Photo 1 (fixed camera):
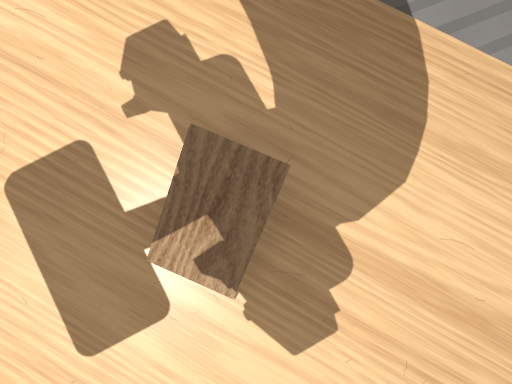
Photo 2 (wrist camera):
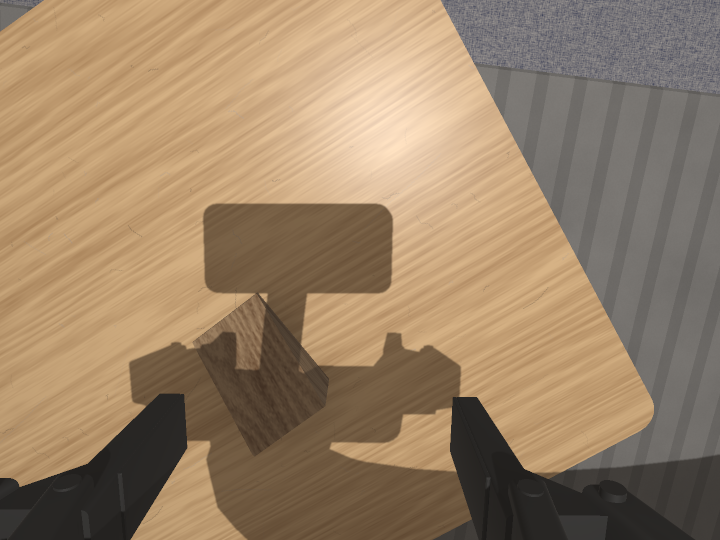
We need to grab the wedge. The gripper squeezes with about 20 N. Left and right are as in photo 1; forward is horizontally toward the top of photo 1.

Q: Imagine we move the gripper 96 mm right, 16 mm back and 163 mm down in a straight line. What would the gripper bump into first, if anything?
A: The wedge
